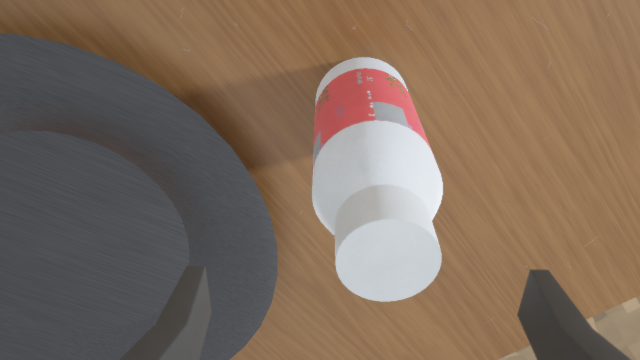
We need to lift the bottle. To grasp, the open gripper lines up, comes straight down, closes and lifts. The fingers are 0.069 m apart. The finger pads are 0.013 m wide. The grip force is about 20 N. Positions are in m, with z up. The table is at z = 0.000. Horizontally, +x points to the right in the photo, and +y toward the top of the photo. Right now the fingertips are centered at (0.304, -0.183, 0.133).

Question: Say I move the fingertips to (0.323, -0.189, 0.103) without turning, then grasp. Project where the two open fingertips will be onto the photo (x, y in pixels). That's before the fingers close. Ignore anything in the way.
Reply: (300, 228) and (549, 230)

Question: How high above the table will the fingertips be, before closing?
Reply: 0.103 m

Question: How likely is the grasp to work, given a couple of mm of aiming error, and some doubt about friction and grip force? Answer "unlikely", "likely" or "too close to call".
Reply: likely

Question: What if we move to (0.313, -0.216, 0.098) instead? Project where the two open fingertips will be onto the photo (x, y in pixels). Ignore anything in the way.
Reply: (269, 291) and (491, 293)
